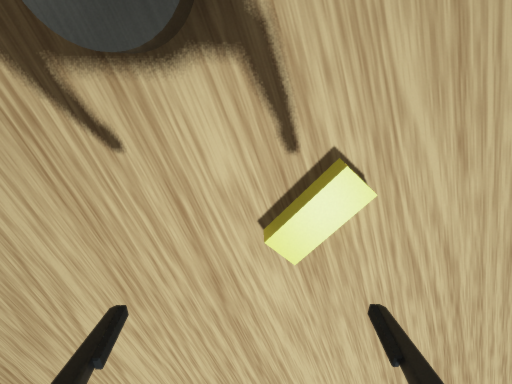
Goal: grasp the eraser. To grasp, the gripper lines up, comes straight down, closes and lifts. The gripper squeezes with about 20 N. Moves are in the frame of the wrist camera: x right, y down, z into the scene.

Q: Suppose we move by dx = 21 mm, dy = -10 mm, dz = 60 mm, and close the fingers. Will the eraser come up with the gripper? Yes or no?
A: No

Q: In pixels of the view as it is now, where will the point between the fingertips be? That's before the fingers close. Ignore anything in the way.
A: (291, 243)

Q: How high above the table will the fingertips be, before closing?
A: 9 mm
